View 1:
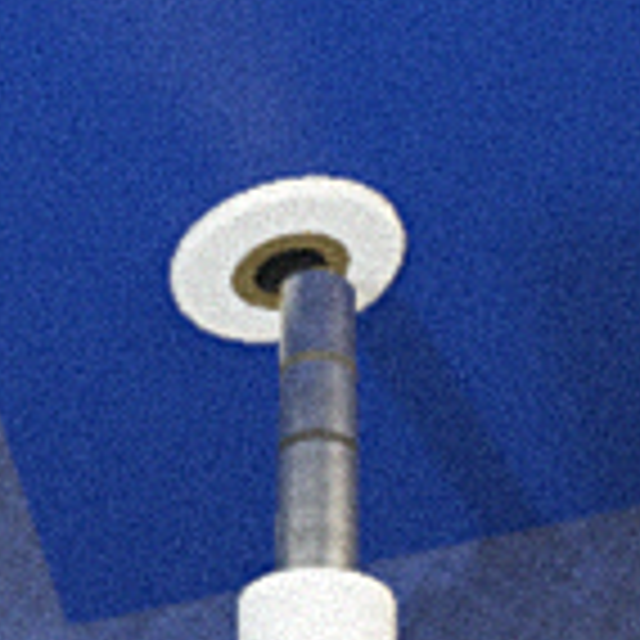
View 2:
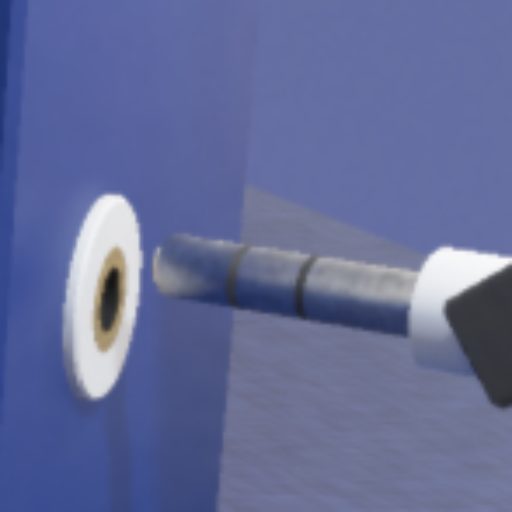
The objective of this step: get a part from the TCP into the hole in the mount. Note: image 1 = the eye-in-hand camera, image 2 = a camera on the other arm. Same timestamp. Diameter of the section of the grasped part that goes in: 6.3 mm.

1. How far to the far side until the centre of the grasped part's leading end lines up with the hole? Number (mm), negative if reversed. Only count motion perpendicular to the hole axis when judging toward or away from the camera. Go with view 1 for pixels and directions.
4
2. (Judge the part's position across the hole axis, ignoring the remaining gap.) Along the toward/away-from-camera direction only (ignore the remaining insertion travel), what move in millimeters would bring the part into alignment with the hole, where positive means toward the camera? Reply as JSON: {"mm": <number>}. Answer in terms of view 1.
{"mm": -4}
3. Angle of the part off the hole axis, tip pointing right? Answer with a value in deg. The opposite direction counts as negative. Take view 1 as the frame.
13.2
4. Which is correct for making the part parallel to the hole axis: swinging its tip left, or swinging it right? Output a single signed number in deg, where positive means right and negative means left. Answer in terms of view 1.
-13.2
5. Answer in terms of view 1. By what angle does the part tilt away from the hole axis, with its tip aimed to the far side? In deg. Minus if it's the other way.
3.0
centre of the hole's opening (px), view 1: [290, 271]
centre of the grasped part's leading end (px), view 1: [318, 284]
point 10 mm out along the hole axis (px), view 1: [316, 362]
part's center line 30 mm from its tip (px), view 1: [316, 605]
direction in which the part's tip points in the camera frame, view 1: [0.00, -0.85, 0.53]
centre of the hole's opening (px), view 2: [109, 299]
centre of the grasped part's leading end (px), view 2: [163, 264]
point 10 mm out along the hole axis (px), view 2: [204, 312]
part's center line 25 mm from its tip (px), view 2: [388, 301]
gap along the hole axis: 5 mm
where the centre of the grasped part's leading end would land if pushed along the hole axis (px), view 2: [116, 258]
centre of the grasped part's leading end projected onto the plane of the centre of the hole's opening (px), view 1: [305, 239]
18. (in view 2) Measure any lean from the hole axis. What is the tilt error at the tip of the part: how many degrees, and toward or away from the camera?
13.4° away from the camera
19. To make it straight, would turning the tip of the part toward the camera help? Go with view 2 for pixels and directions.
Yes
